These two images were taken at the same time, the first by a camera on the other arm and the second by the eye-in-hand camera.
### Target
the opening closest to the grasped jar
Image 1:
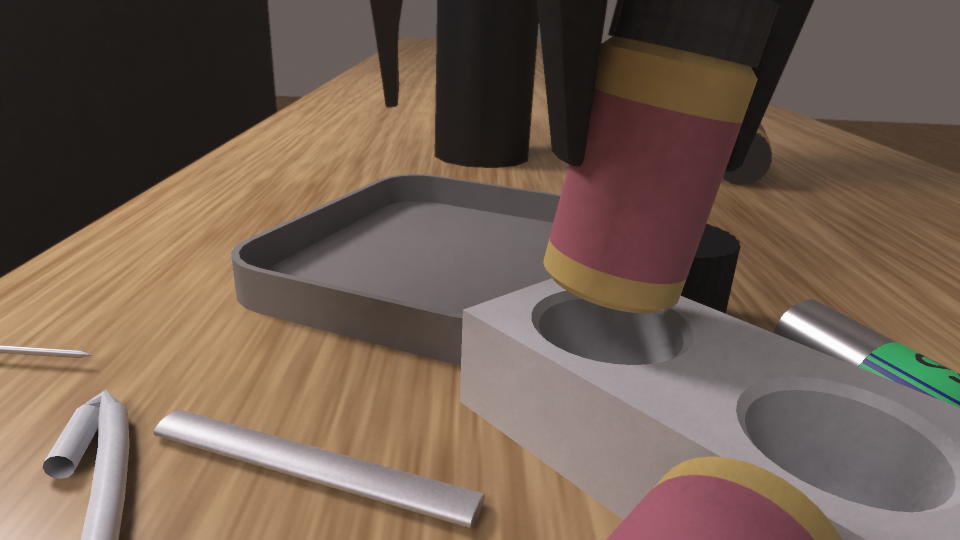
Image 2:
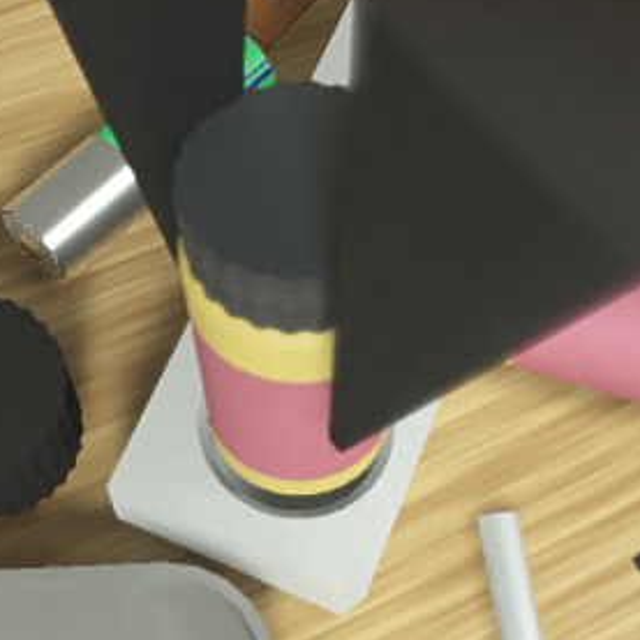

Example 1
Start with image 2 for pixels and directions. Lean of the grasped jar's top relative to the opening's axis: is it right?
No

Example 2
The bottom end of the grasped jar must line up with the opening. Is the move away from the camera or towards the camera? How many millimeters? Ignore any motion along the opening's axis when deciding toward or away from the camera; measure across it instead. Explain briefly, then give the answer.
Image 2: bottom at (298, 416), opening at (296, 421)
Image 1: bottom at (608, 285), opening at (610, 322)
Let g be the gap along the axis, d the offset away from image 2's camera, and s the offset to the right in image 2
s ≈ 0.0 mm
In image 2 it looks 1.1 mm out along the axis: 0.33 g + 0.94 d = 1.1
In image 1 it looks 8.7 mm out along the axis: 0.89 g - 0.22 d - 0.39 s = 8.7
Solving: g = 9.3 mm, d = -2.1 mm
Answer: Away, 2.1 mm

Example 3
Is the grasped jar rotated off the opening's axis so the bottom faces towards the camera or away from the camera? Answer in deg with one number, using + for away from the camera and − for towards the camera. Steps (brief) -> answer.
If it were straight, the grasped jar would be seen about 20° from end-on
It's seen about 26° from end-on
Its top leans 26 - 20 = 6° away from the camera, so its bottom points towards the camera
Answer: -6
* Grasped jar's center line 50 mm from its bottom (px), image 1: (673, 73)
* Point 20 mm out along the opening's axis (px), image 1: (621, 246)
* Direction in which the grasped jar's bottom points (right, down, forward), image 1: [-0.21, 0.91, 0.36]
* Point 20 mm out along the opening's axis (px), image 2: (308, 386)
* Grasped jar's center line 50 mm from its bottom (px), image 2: (299, 255)
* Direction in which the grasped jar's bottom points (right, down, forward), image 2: [0.02, 0.43, 0.90]
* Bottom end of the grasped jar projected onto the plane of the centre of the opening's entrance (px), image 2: (293, 431)
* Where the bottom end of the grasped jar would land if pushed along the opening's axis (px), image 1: (603, 319)

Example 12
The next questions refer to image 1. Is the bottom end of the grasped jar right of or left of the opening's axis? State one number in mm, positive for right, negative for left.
-1.8

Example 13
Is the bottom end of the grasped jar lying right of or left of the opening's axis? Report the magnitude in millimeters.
Left, 1.8 mm
